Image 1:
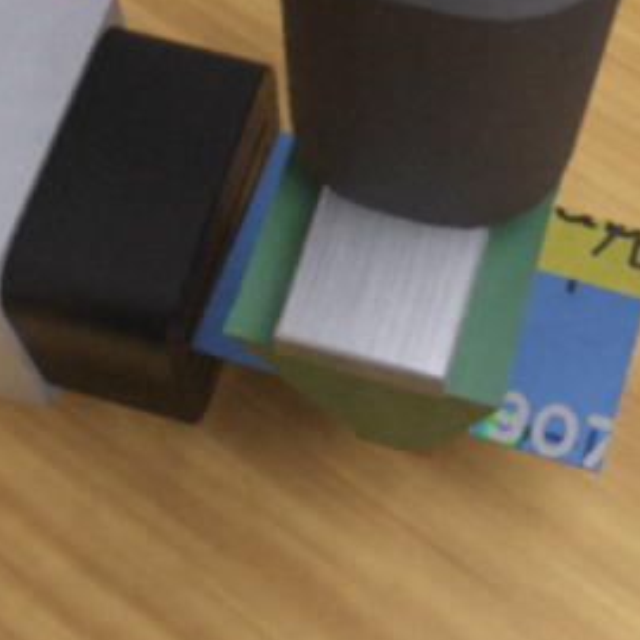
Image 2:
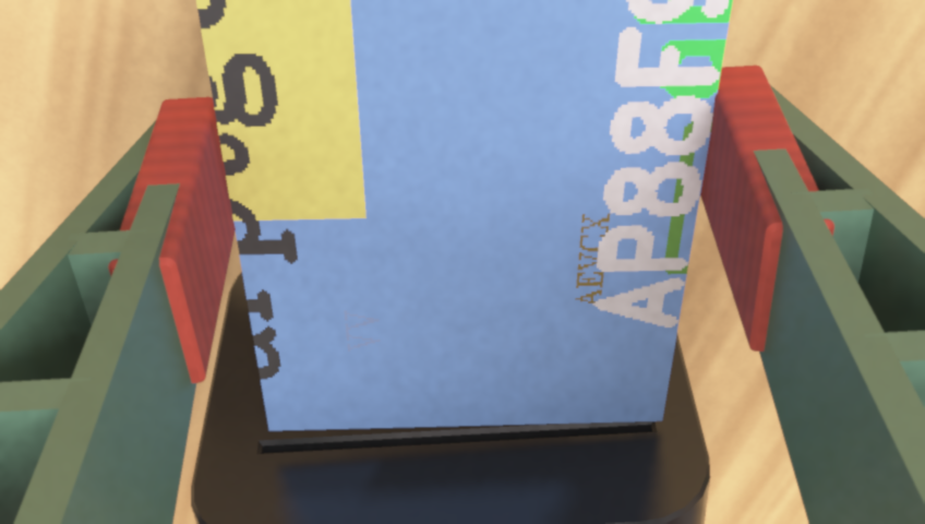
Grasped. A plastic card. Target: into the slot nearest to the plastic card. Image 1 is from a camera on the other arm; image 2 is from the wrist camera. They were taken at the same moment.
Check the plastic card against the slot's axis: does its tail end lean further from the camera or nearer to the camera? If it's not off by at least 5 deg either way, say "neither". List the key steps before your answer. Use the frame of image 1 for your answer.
If it were straight, the plastic card would be seen about 78° from end-on
It's seen about 75° from end-on
Its tail end leans 78 - 75 = 3° nearer to the camera, so its tip points further from the camera
Answer: neither
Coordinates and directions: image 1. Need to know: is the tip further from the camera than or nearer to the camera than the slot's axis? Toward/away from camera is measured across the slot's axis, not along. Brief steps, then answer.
Image 1: tip at [237, 235], slot at [227, 227]
Image 2: tip at [466, 424], slot at [456, 436]
Let g be the gap along the axis, d the offset away from image 1's camera, and s the offset downward in image 1
s ≈ 1.2 mm
In image 1 it looks 2.5 mm out along the axis: 0.98 g + 0.21 d = 2.5
In image 2 it looks 1.5 mm out along the axis: 0.68 g + 0.68 d + 0.28 s = 1.5
Solving: g = 2.8 mm, d = -1.1 mm
Answer: nearer
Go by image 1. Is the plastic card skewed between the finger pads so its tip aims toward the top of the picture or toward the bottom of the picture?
up
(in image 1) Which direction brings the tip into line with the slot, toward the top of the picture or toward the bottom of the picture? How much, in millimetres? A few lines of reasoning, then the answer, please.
Tip at [237, 235], slot at [227, 227]
Gap along the axis ≈ 2.7 mm
Pushed straight in, it lands at [225, 232]
Its miss has a component of 5.7 px toward the bottom of the picture
Scale that way ≈ 4.68 px/mm
Offset = 5.7 / 4.68 = 1.2 mm
Answer: up, 1.2 mm
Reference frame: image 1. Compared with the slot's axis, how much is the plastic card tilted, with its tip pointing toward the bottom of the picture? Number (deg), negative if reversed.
-1
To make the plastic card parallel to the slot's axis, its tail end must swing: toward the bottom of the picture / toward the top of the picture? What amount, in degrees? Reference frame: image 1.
up, 1 deg
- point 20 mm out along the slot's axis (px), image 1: [317, 250]
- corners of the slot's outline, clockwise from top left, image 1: [264, 122], [265, 126], [187, 338], [187, 335]
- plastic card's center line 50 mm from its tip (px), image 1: [462, 301]
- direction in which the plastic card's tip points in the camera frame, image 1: [-0.94, -0.28, 0.17]
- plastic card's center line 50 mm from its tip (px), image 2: [466, 122]
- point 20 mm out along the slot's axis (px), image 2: [448, 330]
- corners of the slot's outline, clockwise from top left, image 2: [267, 442], [645, 421], [646, 429], [266, 450]
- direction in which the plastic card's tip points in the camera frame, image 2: [0.00, 0.75, 0.66]
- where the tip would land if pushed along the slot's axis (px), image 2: [467, 437]
